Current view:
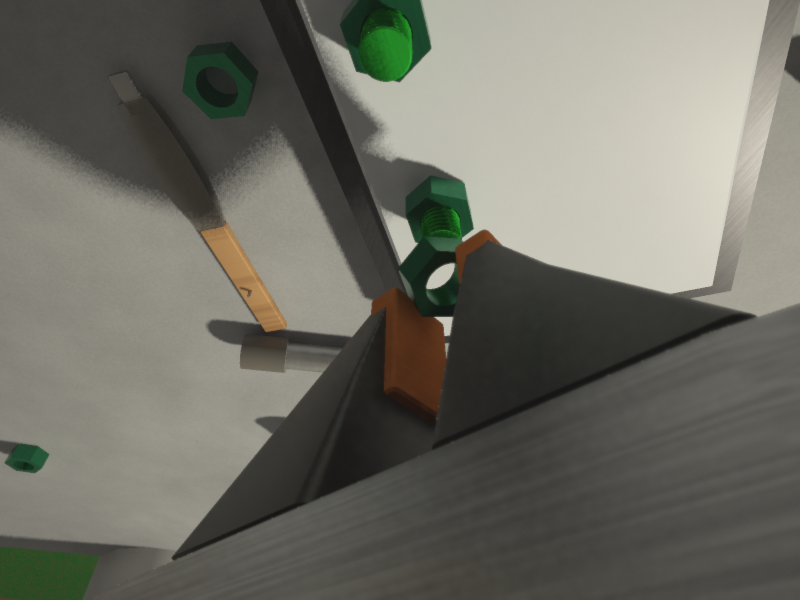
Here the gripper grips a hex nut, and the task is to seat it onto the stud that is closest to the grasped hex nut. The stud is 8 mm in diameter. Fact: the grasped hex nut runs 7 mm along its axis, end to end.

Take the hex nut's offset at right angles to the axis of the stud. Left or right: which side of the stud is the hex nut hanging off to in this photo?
left
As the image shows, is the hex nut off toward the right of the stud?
No
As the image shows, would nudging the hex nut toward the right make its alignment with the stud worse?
No
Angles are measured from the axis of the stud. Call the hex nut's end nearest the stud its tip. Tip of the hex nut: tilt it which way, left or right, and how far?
20° to the right
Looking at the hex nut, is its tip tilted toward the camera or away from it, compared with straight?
away
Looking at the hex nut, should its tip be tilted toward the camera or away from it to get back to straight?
toward
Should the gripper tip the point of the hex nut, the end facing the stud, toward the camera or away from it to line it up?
Toward the camera
